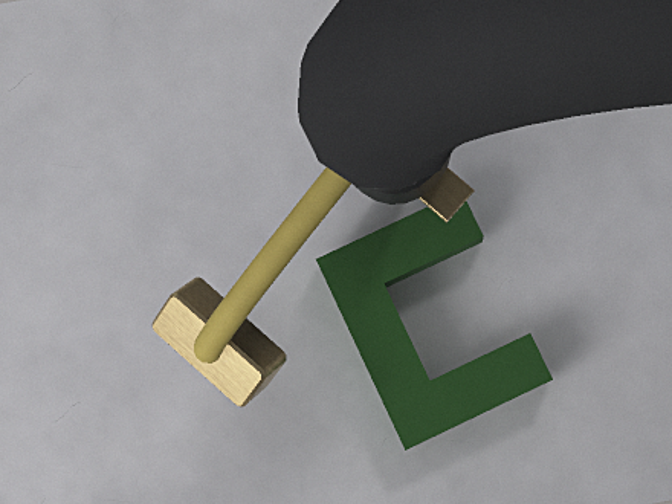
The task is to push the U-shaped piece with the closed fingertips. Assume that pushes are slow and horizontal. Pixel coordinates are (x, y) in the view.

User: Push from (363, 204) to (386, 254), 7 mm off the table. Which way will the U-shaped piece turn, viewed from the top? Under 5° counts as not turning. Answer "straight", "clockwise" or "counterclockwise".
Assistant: straight
